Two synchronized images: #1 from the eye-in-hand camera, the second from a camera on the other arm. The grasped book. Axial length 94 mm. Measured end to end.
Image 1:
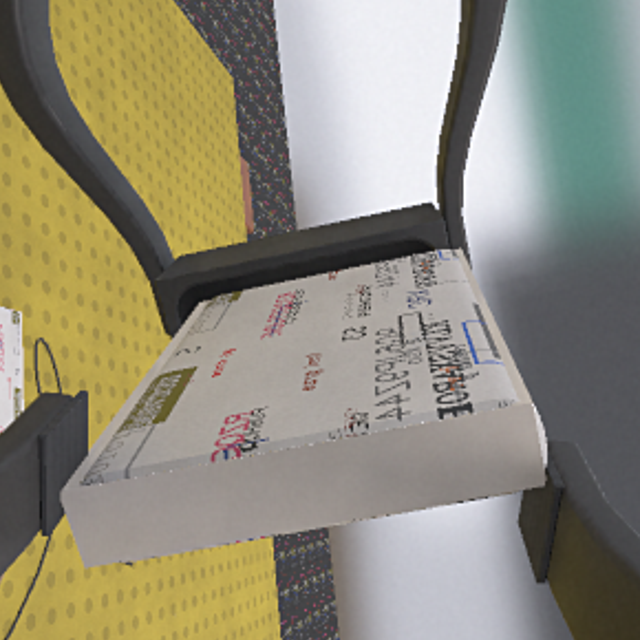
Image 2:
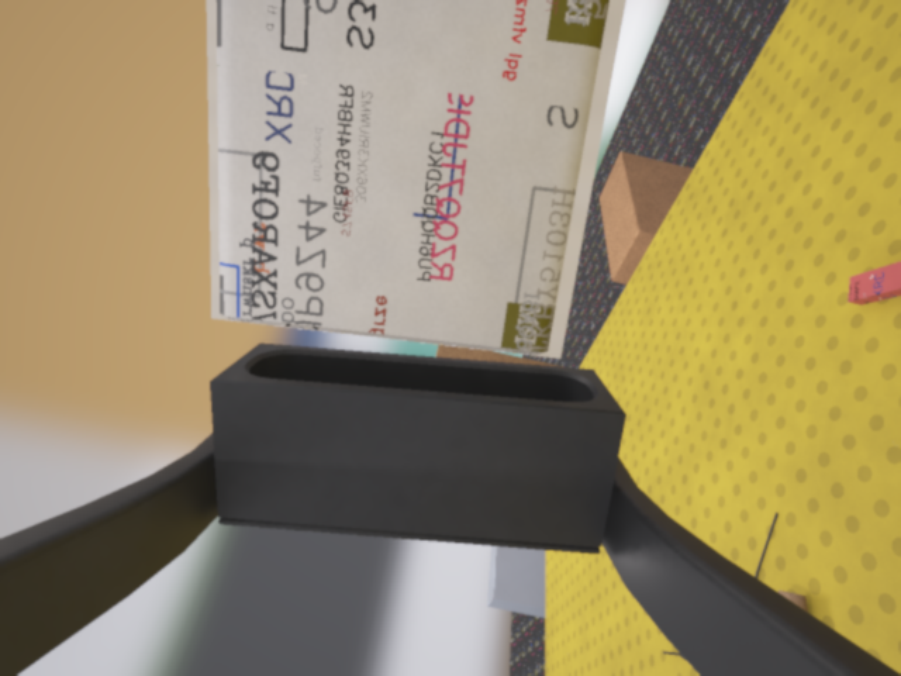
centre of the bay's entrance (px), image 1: [308, 293]
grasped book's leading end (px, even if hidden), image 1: [336, 298]
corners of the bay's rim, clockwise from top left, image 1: [171, 291], [432, 235], [444, 295], [187, 349]
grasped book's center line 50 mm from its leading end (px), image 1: [323, 372]
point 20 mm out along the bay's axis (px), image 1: [304, 315]
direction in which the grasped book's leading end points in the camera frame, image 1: [0.03, -0.27, 0.96]
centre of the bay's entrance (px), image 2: [423, 373]
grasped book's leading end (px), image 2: [388, 329]
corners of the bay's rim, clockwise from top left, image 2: [237, 374], [269, 348], [582, 373], [602, 403]
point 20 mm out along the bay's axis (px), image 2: [429, 278]
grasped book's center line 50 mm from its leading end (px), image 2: [411, 59]
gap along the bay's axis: 9 mm
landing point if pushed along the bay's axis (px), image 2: [386, 369]
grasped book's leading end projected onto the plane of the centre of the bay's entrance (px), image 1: [336, 290]

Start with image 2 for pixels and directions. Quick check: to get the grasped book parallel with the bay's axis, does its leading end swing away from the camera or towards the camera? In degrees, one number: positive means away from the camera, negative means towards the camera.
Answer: 0.4

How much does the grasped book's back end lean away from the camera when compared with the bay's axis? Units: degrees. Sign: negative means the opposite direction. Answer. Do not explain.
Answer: 0.4

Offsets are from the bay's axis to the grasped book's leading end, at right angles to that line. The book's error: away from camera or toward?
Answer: Away from the camera.

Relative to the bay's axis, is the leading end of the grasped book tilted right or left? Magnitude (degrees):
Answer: left, 2.2°

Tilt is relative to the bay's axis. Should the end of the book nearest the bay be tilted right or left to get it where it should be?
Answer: right

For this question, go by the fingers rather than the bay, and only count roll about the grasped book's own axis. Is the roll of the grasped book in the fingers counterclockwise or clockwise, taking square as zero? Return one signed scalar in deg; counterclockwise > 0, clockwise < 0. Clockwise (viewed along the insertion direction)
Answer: 17.6

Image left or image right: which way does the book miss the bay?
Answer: Image left

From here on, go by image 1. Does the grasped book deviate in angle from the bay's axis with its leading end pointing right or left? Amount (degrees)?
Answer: right, 2.0°

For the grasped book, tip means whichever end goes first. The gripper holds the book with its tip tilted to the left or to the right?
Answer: The tip is tilted to the right.
